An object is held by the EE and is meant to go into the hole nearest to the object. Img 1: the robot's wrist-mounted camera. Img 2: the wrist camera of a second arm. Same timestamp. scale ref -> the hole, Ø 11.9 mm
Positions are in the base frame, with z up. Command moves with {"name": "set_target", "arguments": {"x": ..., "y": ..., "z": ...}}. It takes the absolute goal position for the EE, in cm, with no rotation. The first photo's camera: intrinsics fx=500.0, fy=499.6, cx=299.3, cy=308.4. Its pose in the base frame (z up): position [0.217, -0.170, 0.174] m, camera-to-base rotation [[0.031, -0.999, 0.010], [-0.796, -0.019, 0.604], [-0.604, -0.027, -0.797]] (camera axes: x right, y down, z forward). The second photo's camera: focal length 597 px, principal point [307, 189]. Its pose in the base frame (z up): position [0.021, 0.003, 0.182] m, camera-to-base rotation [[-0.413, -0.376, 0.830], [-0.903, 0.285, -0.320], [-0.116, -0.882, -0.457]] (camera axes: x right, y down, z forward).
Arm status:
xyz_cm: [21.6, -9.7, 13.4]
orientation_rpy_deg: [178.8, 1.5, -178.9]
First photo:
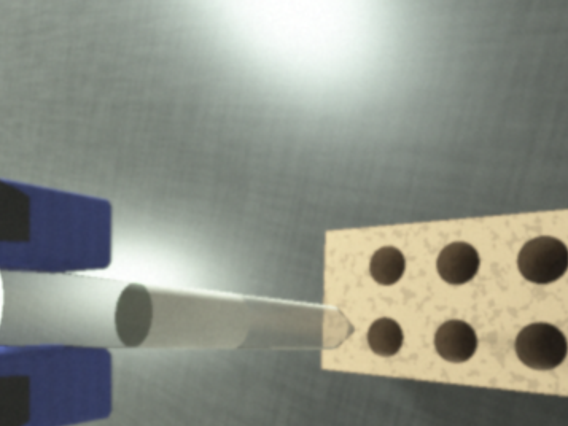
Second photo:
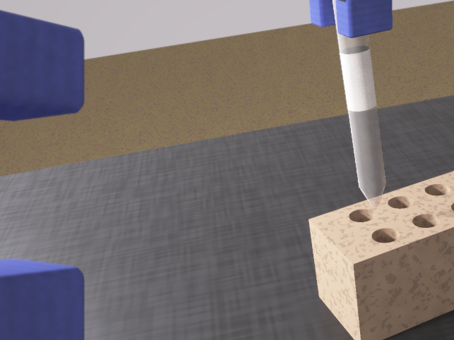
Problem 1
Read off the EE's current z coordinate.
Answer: 13.4
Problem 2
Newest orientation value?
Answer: [178.8, 1.5, -178.9]
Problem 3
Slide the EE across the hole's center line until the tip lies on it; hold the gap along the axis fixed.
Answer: {"name": "set_target", "arguments": {"x": 21.4, "y": -10.0, "z": 13.4}}
